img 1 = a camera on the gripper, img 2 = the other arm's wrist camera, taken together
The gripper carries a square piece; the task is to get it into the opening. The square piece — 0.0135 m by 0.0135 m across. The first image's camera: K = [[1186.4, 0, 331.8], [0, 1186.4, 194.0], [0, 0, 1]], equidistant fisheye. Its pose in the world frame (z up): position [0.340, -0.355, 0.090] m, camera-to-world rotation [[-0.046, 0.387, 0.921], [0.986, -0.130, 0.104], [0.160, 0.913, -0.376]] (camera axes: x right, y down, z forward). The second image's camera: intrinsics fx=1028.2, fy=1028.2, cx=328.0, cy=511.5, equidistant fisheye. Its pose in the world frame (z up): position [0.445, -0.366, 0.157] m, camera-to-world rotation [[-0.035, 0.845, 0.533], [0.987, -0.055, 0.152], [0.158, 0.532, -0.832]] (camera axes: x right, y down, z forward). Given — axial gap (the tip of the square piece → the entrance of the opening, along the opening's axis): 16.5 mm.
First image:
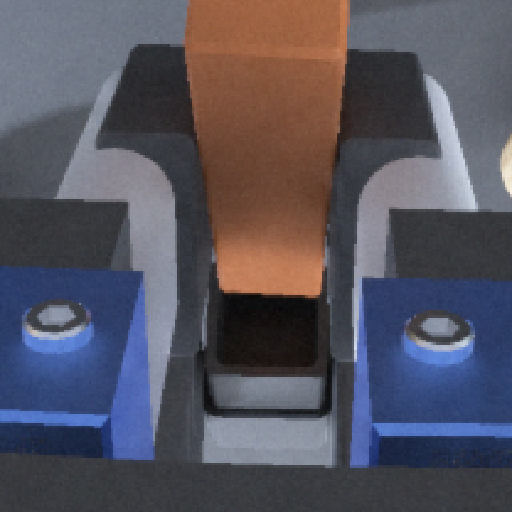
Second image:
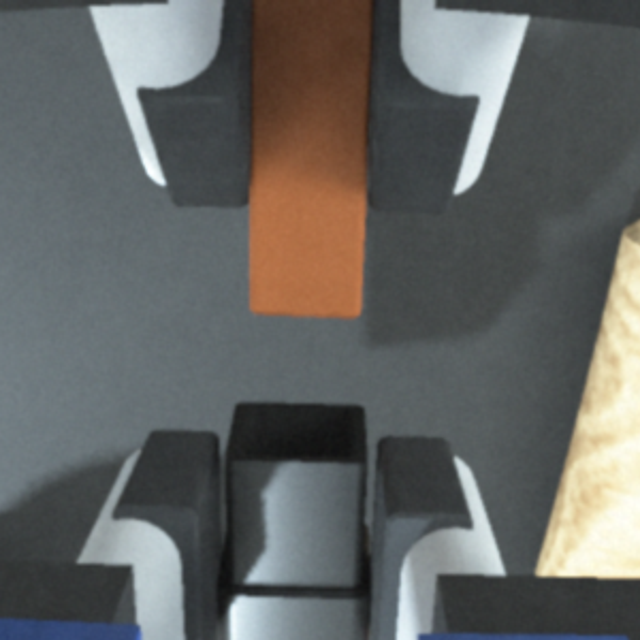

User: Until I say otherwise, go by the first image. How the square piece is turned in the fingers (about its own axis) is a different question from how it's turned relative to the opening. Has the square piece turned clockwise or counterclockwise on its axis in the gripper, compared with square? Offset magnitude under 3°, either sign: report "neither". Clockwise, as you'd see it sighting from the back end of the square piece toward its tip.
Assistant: neither
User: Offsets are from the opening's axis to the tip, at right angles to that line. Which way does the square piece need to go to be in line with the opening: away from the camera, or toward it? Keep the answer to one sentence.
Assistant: It needs to go toward the camera.
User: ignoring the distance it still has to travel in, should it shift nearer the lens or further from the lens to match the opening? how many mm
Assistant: nearer the lens, 4.4 mm
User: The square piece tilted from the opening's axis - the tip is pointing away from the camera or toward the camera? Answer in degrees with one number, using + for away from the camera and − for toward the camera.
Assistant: 3
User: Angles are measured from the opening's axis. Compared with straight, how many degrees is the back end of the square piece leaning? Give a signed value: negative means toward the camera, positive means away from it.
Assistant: -3°
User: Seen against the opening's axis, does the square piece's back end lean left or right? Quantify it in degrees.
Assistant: 0°
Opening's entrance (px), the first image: (267, 318)
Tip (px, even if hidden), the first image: (272, 247)
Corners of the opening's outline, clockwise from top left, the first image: (218, 270), (317, 272), (317, 367), (215, 365)
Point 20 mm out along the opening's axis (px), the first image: (265, 268)
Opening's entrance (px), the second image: (298, 430)
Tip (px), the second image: (308, 299)
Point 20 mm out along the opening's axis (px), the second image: (301, 283)
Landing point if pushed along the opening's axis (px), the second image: (305, 416)
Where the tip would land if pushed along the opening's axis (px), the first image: (273, 290)
